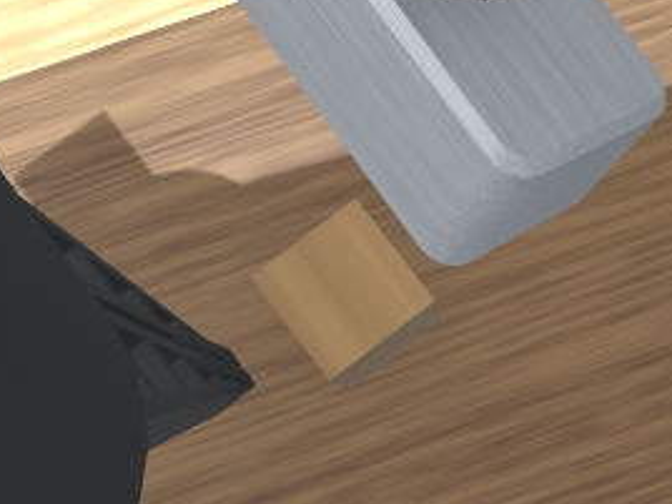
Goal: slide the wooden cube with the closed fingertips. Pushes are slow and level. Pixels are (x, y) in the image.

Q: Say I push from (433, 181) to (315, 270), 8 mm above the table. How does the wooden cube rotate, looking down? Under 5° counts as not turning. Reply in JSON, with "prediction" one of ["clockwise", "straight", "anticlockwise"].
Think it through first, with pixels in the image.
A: In the image, it goes mostly left.
The center of mass is at (352, 300). Projected to the push's height, it's at (356, 304).
The push's line passes above the center of mass.
Pushing left, above the center of mass, turns it counterclockwise.
Answer: {"prediction": "anticlockwise"}
